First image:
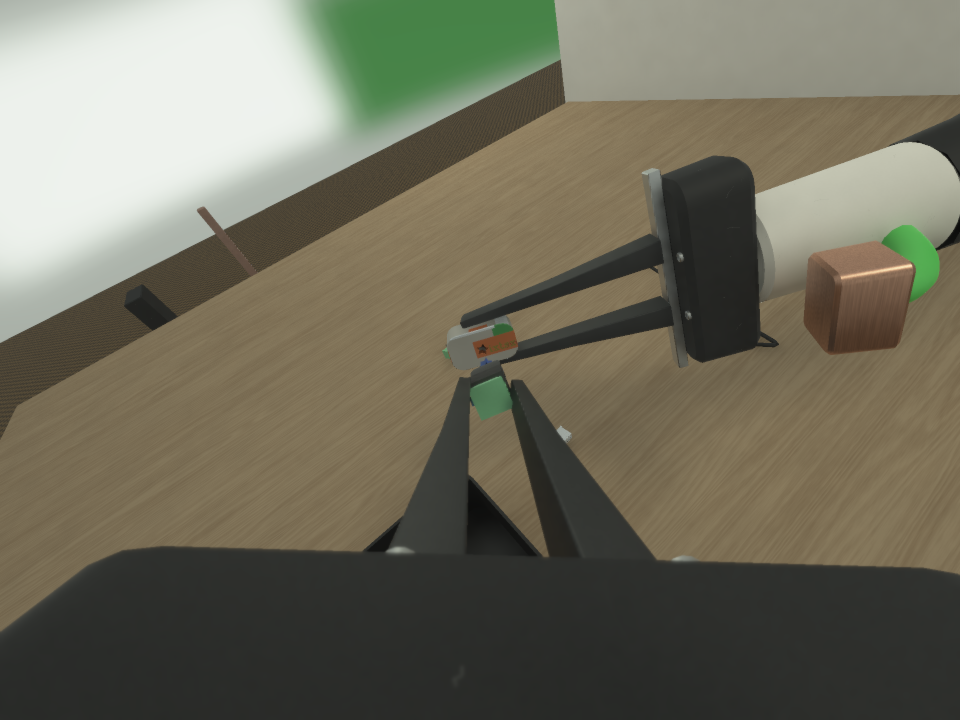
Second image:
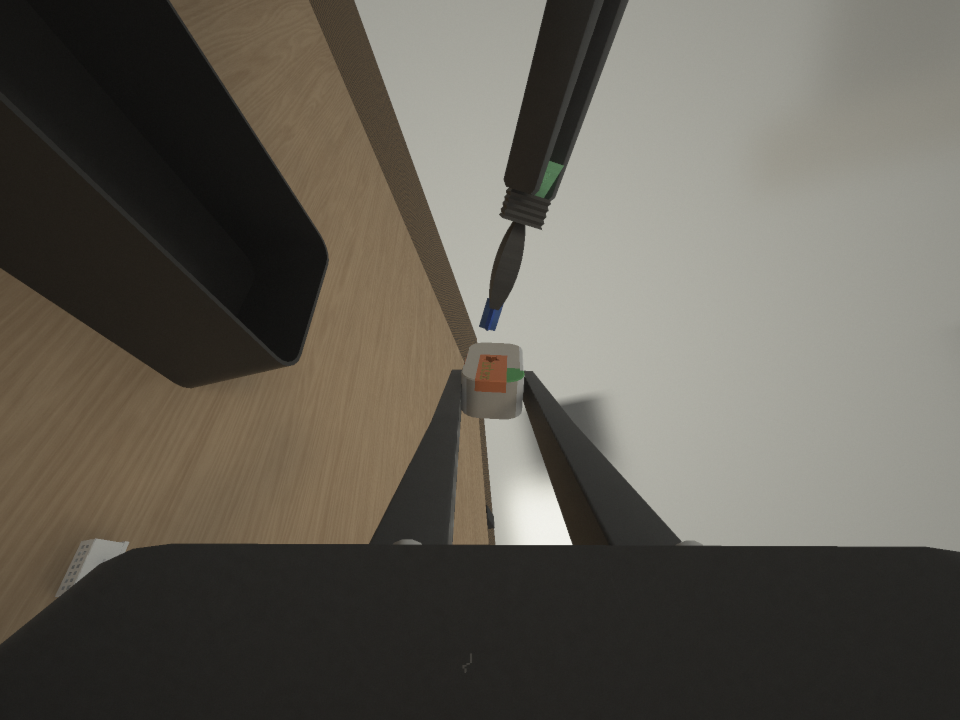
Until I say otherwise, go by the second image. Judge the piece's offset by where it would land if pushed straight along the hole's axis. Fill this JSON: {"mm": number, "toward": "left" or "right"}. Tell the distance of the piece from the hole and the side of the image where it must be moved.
{"mm": 2.1, "toward": "right"}

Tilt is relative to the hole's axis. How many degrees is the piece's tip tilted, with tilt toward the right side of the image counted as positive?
-15.1°

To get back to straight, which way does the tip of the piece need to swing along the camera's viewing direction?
Toward the camera

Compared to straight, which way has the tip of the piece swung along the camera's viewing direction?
Away from the camera
